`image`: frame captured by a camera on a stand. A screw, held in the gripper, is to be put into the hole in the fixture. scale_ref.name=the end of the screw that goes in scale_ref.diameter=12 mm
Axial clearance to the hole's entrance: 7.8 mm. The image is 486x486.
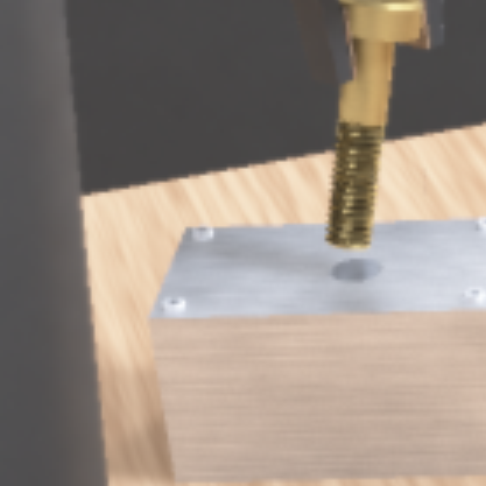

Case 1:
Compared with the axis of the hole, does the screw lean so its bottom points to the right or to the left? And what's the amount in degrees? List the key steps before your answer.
Bottom at (347, 243)
50 mm back along its center line: (370, 42)
If it were straight, that would be at (325, 51)
The difference has a component of 46.5 px to the right
At about 4.21 px/mm, that's 46.5 / 4.21 = 11.0 mm
Its rear end leans asin(11.0 / 50) = 13° that way, so its bottom points to the left
Final answer: Left, 13 degrees
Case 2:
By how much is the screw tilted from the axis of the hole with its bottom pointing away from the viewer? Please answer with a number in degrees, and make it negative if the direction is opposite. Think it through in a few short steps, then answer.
If it were straight, the screw would be seen about 65° from end-on
It's seen about 74° from end-on
Its rear end leans 74 - 65 = 9° away from the viewer, so its bottom points toward the viewer
Final answer: -9
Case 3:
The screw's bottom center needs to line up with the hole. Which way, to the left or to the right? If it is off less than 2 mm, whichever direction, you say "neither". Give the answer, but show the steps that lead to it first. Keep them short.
Bottom at (347, 243), hole at (356, 269)
Gap along the axis ≈ 7.8 mm
Pushed straight in, it lands at (351, 272)
Its miss has a component of 5.4 px to the left
Scale that way ≈ 4.01 px/mm
Offset = 5.4 / 4.01 = 1.3 mm
Final answer: neither
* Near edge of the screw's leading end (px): (349, 250)
